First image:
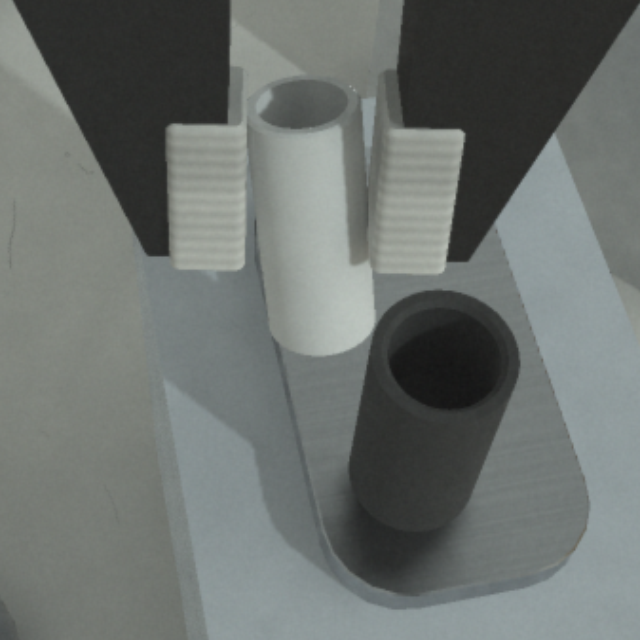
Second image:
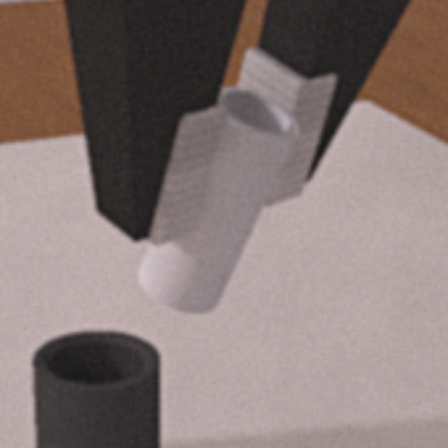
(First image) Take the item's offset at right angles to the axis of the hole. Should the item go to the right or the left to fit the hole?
It should go to the right.
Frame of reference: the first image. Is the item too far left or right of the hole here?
left
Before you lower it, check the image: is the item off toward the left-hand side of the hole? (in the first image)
Yes
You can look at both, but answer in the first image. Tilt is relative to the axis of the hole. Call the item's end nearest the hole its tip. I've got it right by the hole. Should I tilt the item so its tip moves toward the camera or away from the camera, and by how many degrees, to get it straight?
Tip away from the camera, 19°
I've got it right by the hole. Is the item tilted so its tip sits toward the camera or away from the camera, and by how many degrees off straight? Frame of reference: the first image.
Tip toward the camera, 19°
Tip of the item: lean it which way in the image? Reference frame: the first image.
Left
